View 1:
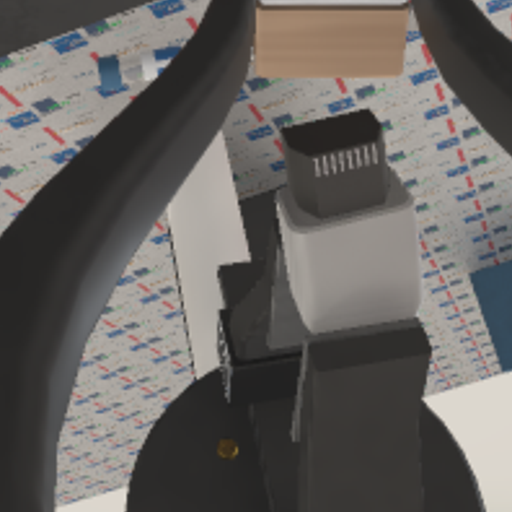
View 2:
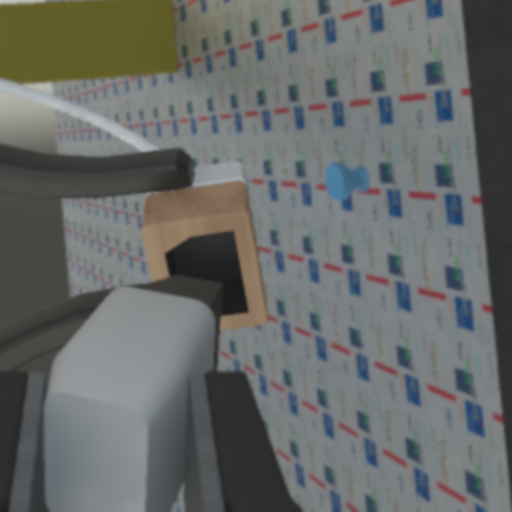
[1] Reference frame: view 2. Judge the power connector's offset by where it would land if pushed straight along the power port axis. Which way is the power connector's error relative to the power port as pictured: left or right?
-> Left

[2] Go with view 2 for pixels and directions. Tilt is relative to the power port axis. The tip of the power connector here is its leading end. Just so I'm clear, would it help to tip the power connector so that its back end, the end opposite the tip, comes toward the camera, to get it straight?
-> No

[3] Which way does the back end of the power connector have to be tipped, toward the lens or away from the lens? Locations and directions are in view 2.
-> Away from the lens

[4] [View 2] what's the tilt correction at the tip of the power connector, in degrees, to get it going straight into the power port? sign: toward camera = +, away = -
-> +6°

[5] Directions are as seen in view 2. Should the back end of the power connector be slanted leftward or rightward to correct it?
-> It should be slanted rightward.

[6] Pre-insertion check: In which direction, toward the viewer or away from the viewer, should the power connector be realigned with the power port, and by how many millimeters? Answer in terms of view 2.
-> Away from the viewer, 1.4 mm

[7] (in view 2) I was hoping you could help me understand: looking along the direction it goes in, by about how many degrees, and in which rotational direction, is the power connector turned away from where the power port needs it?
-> 12° clockwise

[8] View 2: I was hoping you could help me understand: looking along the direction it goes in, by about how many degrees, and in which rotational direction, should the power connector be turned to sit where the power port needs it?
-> 12° counterclockwise
